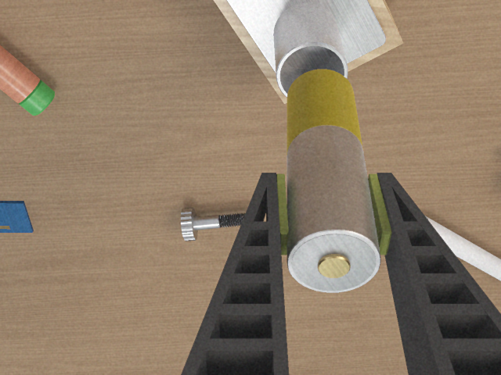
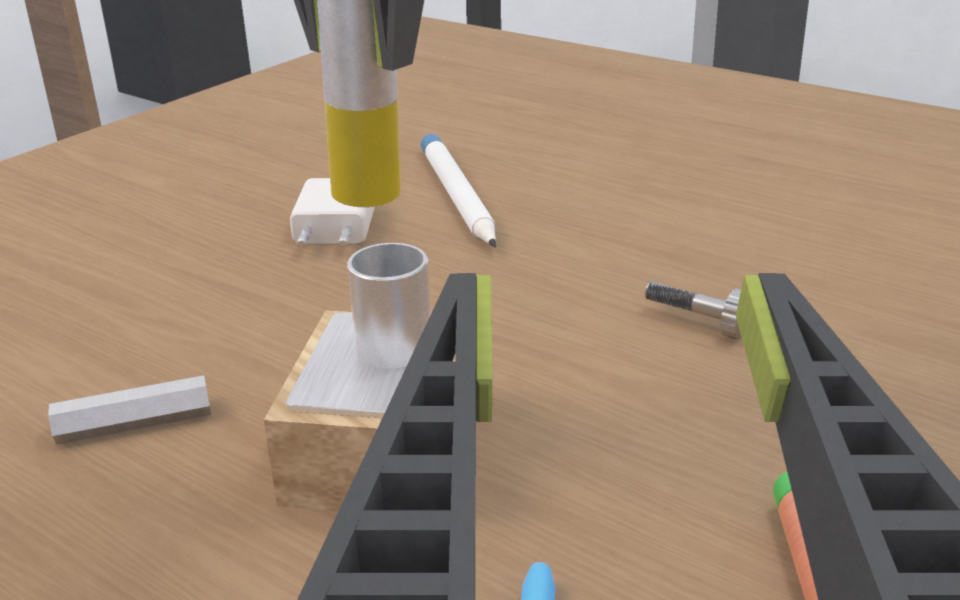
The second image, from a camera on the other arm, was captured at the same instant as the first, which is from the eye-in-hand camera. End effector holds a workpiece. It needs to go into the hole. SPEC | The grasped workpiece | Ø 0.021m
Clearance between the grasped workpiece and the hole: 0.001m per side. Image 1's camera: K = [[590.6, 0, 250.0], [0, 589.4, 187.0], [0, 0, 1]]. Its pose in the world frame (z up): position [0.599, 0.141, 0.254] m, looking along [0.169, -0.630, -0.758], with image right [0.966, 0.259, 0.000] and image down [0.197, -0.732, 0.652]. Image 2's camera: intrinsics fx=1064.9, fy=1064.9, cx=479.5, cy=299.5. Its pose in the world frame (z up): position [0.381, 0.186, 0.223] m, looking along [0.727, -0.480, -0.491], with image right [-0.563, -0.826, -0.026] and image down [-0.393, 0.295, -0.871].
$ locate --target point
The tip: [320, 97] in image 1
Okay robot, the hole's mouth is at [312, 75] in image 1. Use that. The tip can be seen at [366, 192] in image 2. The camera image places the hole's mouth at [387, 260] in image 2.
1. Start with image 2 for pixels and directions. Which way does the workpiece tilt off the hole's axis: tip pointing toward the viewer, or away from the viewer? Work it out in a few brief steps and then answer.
Tip at [366, 192]
50 mm back along its center line: [357, 29]
If it were straight, that would be at [351, 27]
The difference has a component of 1.7 px toward the viewer
At about 0.95 px/mm, that's 1.7 / 0.95 = 1.8 mm
Its rear end leans asin(1.8 / 50) = 2° that way, so its tip points away from the viewer
So: away
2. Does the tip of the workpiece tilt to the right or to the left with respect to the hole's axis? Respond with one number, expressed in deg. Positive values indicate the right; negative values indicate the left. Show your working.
Tip at [366, 192]
50 mm back along its center line: [357, 29]
If it were straight, that would be at [351, 27]
The difference has a component of 5.5 px to the right
At about 3.61 px/mm, that's 5.5 / 3.61 = 1.5 mm
Its rear end leans asin(1.5 / 50) = 2° that way, so its tip points to the left
So: -2
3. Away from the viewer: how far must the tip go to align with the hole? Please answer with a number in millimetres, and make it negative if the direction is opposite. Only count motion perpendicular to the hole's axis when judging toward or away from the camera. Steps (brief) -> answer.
Image 2: tip at [366, 192], hole at [387, 260]
Image 1: tip at [320, 97], hole at [312, 75]
Let g be the gap along the axis, d the offset away from image 2's camera, and s the offset to the right in image 2
s ≈ -5.0 mm
In image 2 it looks 20.7 mm out along the axis: 0.89 g + 0.45 d = 20.7
In image 1 it looks 1.4 mm across the axis (right is positive): 0.59 d - 0.81 s = 1.4
Solving: g = 25.5 mm, d = -4.5 mm
So: 4.5
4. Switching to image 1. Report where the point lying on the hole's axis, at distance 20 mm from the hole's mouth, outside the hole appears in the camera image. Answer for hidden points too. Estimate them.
[316, 106]
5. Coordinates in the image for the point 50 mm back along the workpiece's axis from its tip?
[328, 204]
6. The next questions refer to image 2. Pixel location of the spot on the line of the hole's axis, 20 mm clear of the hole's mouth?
[383, 202]
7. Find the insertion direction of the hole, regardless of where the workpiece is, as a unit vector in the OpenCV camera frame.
[0.03, 0.87, 0.49]
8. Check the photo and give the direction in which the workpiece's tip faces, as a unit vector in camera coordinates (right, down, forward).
[-0.01, 0.86, 0.52]
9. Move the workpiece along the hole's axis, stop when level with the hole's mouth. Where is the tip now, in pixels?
[372, 267]
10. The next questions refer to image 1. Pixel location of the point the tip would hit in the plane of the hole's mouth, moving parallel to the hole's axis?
[313, 58]
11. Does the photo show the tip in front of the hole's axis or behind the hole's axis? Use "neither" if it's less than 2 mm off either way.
in front
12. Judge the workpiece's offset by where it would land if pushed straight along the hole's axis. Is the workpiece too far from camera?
No
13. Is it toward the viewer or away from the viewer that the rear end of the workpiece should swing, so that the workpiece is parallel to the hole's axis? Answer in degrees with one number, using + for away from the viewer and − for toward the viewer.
1
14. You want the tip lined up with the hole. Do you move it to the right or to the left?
left
